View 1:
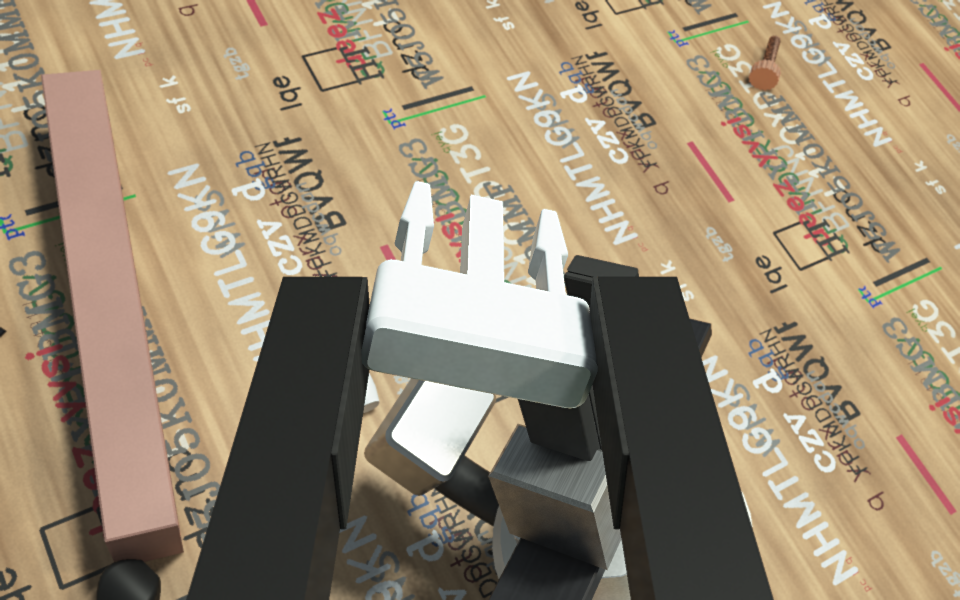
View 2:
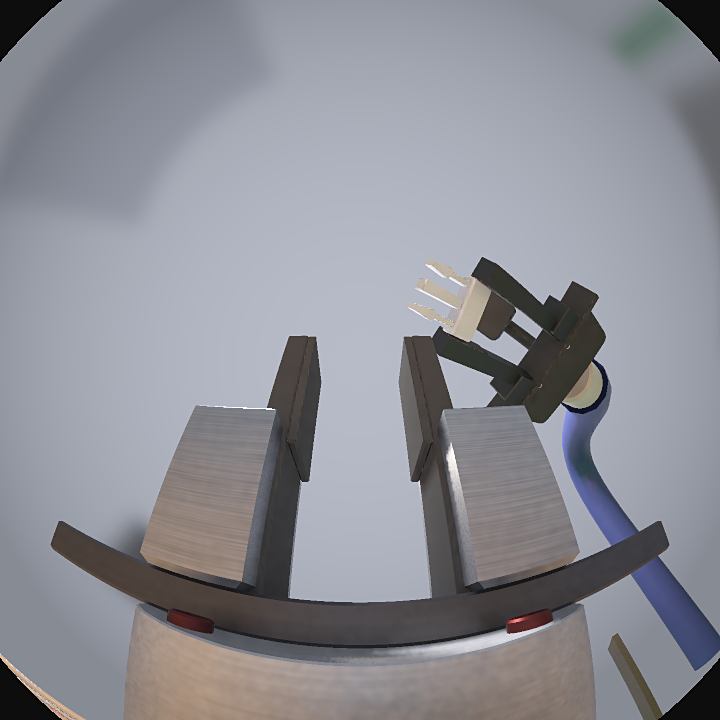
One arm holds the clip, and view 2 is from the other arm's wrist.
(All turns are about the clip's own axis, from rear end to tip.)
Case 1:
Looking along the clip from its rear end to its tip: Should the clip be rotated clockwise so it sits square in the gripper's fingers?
no
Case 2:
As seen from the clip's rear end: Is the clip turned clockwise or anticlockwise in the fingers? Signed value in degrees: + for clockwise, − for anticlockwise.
14
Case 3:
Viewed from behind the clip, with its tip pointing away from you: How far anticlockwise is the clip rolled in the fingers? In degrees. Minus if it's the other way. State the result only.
-14
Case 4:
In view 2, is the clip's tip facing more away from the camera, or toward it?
toward
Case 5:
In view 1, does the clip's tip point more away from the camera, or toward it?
away
